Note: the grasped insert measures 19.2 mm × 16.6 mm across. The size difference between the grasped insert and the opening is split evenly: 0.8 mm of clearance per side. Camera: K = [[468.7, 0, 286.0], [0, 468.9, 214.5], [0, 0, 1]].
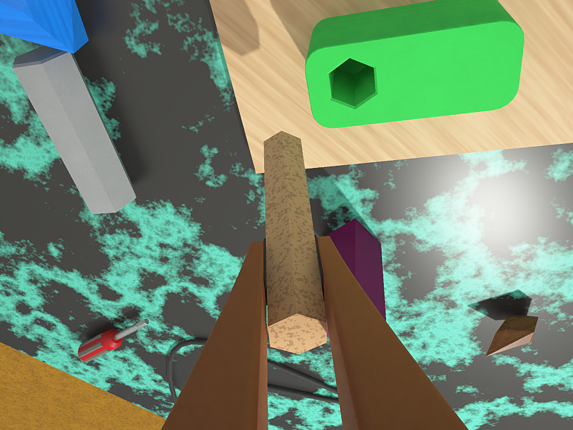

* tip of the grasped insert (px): [282, 149]
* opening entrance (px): [352, 83]
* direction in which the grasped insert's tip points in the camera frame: [-0.05, -0.64, 0.77]
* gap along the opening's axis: 2.5 mm
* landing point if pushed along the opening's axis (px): [283, 146]

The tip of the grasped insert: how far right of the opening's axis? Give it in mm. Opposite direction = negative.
-25.7

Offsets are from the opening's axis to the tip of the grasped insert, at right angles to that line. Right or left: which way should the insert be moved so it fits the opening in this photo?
right

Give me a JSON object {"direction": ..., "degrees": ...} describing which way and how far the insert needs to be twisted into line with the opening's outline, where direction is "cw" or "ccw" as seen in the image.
{"direction": "ccw", "degrees": 8}

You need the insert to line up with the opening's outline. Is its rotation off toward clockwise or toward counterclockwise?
It's off toward clockwise.

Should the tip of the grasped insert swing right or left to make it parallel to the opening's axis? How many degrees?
right, 9°

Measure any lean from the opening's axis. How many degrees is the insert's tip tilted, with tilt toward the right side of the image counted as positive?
-9°

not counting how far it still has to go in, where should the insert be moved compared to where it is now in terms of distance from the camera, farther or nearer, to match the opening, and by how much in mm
nearer, 33.7 mm

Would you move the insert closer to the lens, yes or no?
Yes
